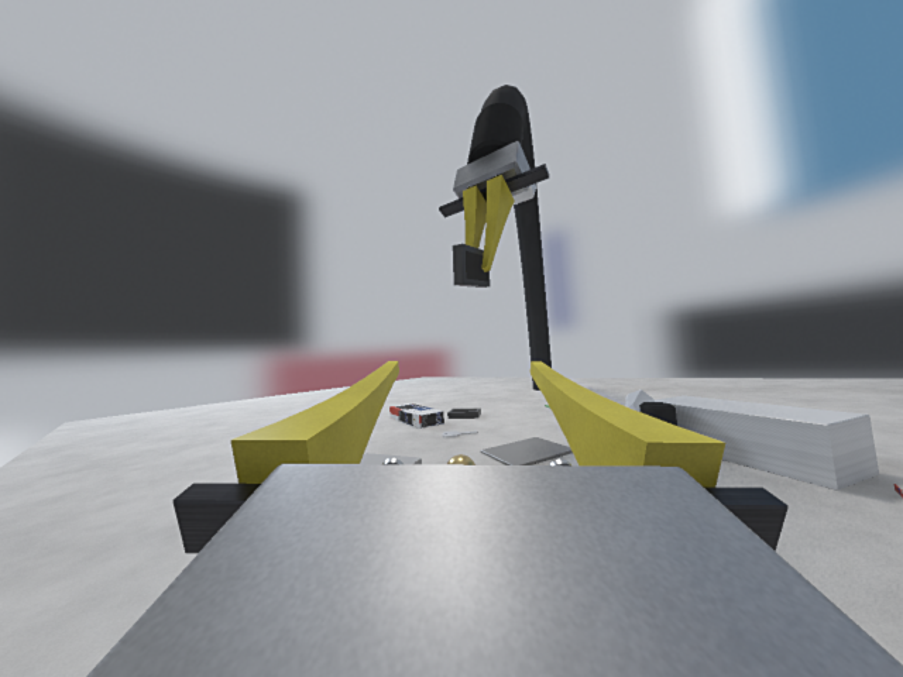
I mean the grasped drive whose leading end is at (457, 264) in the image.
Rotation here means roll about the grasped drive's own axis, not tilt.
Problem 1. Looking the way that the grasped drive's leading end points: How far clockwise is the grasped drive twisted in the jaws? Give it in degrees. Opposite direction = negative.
-6

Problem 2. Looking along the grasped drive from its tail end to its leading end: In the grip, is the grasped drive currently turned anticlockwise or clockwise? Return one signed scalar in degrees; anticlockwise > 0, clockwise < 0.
6
